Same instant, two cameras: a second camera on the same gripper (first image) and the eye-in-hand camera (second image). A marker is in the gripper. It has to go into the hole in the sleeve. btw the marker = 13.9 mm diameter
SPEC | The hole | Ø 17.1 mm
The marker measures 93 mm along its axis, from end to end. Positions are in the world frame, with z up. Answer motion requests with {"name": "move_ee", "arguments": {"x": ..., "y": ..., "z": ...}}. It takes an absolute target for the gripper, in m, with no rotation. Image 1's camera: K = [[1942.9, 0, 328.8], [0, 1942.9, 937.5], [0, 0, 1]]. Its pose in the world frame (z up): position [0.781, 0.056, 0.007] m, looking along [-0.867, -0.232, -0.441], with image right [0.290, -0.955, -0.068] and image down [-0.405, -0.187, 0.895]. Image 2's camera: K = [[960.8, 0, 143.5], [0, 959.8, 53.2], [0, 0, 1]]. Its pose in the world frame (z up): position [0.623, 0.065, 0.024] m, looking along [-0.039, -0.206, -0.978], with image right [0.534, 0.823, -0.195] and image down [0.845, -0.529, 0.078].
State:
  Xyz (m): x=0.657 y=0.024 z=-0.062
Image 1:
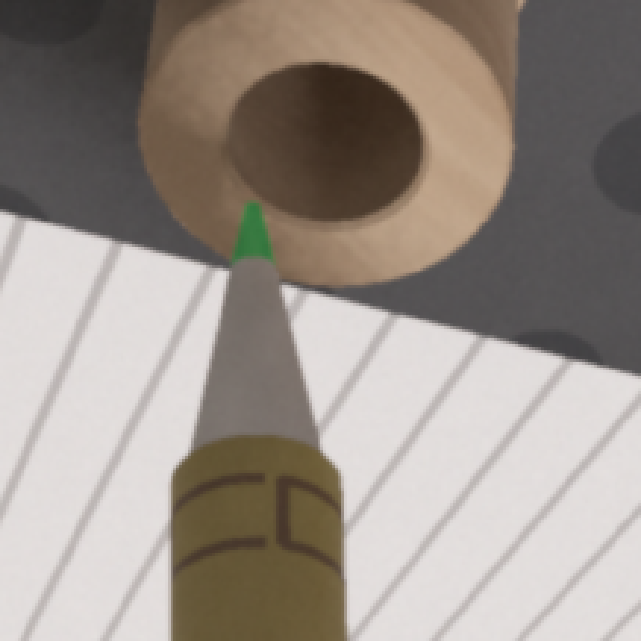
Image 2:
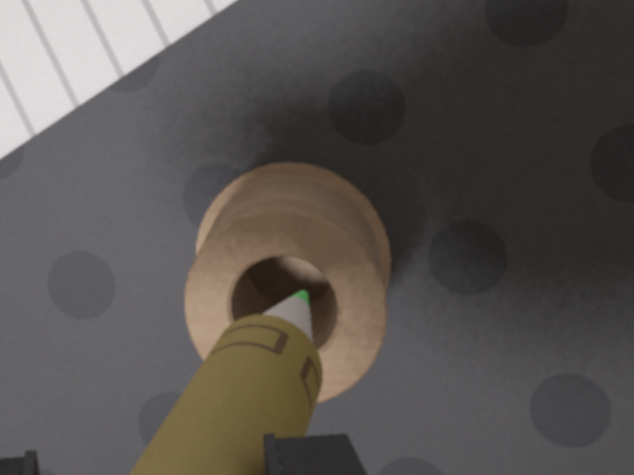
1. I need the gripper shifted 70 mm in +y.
{"name": "move_ee", "arguments": {"x": 0.657, "y": 0.094, "z": -0.062}}
